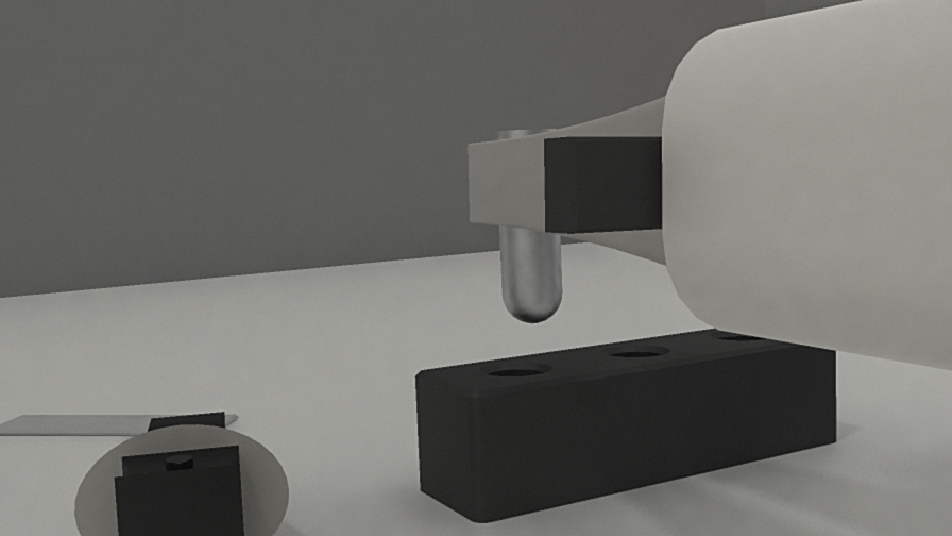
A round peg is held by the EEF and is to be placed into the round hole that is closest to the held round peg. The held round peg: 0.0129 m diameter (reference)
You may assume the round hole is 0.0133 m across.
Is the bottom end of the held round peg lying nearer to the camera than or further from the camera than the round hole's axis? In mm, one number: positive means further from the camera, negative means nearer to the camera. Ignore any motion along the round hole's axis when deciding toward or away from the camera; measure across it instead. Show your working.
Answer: Bottom at [533, 322], round hole at [515, 369]
Gap along the axis ≈ 11.4 mm
Pushed straight in, it lands at [535, 375]
Its miss has a component of 6.7 px nearer to the camera
Scale that way ≈ 0.92 px/mm
Offset = 6.7 / 0.92 = 7.3 mm
Answer: -7.3

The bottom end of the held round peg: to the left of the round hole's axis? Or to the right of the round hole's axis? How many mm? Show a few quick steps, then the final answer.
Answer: Bottom at [533, 322], round hole at [515, 369]
Gap along the axis ≈ 11.4 mm
Pushed straight in, it lands at [535, 375]
Its miss has a component of 19.3 px to the right
Scale that way ≈ 4.58 px/mm
Offset = 19.3 / 4.58 = 4.2 mm
Answer: 4.2 mm right

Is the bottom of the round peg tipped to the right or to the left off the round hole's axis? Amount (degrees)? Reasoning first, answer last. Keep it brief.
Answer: Bottom at [533, 322]
30 mm back along its center line: [528, 181]
If it were straight, that would be at [528, 181]
The difference has a component of 0.3 px to the left
At about 4.75 px/mm, that's 0.3 / 4.75 = 0.1 mm
Its tail end leans asin(0.1 / 30) = 0° that way
Answer: 0 degrees

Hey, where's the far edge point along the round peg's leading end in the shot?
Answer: [533, 321]

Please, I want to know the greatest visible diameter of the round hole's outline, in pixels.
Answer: 60

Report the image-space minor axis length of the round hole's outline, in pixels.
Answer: 12

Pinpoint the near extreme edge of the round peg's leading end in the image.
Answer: [533, 323]

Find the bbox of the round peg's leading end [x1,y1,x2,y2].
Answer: [527, 321, 539, 323]

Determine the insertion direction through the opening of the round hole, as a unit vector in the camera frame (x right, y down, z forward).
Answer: [0.04, 1.00, 0.09]
